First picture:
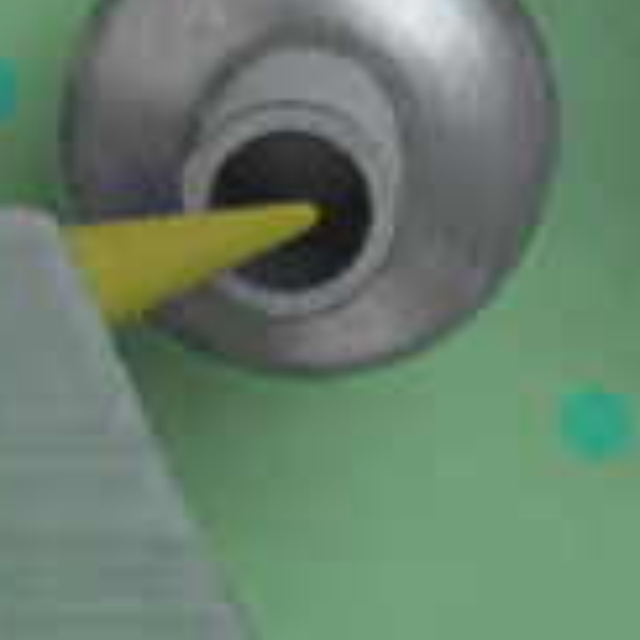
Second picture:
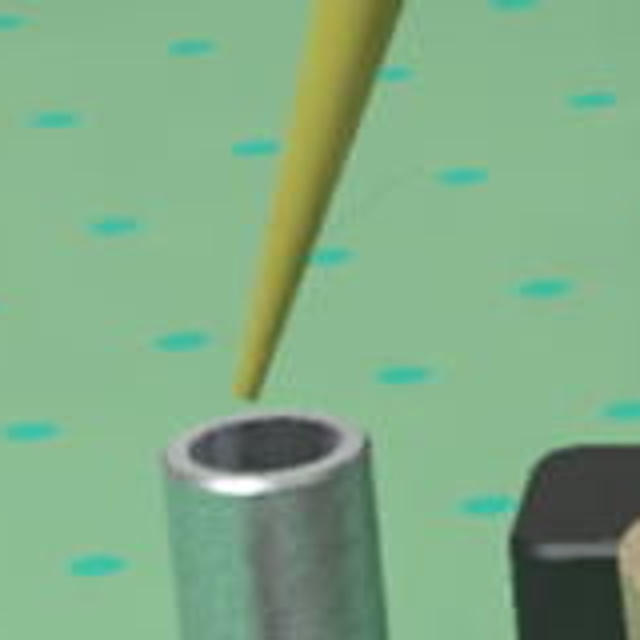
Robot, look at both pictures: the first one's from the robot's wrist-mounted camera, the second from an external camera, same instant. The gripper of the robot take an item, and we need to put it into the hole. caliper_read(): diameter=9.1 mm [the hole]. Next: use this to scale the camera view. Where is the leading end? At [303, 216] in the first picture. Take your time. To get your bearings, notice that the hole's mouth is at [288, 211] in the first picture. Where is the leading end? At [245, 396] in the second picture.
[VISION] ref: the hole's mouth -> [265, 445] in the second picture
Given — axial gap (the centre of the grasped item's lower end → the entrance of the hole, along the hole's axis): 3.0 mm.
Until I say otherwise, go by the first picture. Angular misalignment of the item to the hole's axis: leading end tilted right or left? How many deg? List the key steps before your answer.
Leading end at [303, 216]
20 mm back along its center line: [155, 260]
If it were straight, that would be at [296, 255]
The difference has a component of 142.0 px left
At about 20.34 px/mm, that's 142.0 / 20.34 = 7.0 mm
Its back end leans asin(7.0 / 20) = 20° that way, so its leading end points right
So: 20 deg right
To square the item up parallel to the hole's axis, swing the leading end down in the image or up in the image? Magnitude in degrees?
1 deg down
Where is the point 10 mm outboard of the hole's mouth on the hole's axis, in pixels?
[284, 229]
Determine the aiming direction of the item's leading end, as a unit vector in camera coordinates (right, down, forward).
[0.52, -0.14, 0.84]
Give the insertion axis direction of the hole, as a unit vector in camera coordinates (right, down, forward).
[0.19, -0.13, 0.97]
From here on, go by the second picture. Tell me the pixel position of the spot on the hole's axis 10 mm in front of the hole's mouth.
[248, 282]
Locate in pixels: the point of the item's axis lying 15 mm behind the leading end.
[314, 158]
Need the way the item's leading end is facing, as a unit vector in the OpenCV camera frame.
[-0.30, 0.86, 0.40]
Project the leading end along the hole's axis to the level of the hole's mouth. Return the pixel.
[250, 446]
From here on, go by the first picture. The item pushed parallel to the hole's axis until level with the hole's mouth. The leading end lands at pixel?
[304, 210]
